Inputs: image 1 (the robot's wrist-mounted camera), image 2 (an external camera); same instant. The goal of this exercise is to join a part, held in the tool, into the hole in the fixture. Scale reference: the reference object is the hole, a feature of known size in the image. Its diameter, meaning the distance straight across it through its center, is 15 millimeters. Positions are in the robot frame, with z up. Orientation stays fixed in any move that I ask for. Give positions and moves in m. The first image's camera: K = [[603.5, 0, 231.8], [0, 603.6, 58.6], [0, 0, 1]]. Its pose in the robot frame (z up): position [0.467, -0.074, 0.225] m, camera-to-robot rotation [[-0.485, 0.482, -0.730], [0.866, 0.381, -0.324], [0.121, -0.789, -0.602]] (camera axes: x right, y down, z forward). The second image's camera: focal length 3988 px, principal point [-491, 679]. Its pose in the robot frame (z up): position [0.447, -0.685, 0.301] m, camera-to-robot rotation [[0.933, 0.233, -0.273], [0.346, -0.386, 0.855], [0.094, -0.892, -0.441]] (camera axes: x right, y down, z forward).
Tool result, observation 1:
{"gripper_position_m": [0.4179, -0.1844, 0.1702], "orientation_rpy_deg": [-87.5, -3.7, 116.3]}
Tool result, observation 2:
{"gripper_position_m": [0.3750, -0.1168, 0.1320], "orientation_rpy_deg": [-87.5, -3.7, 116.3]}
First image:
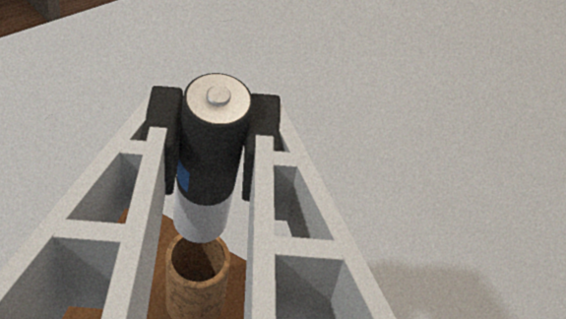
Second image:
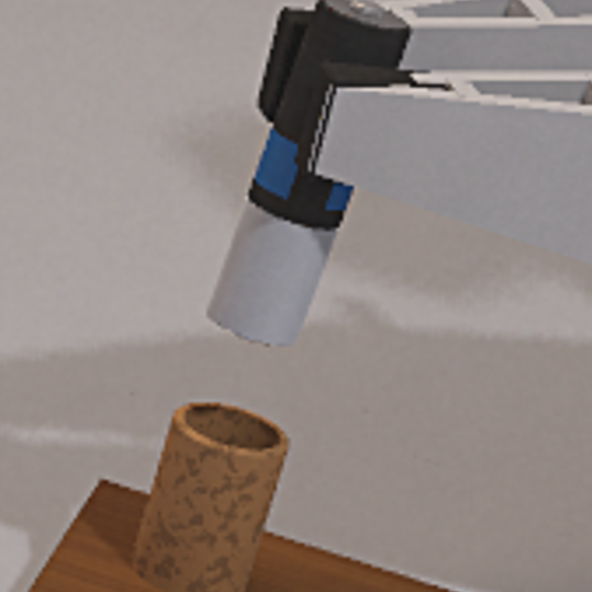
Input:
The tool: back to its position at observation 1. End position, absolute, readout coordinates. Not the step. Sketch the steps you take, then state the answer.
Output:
Now at [0.3750, -0.1168, 0.1320]
Move by [0.0429, -0.0676, 0.0382]
x: 0.3750 + 0.0429 = 0.4179
y: -0.1168 - 0.0676 = -0.1844
z: 0.1320 + 0.0382 = 0.1702
=> [0.4179, -0.1844, 0.1702]

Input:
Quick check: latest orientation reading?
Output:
[-87.5, -3.7, 116.3]
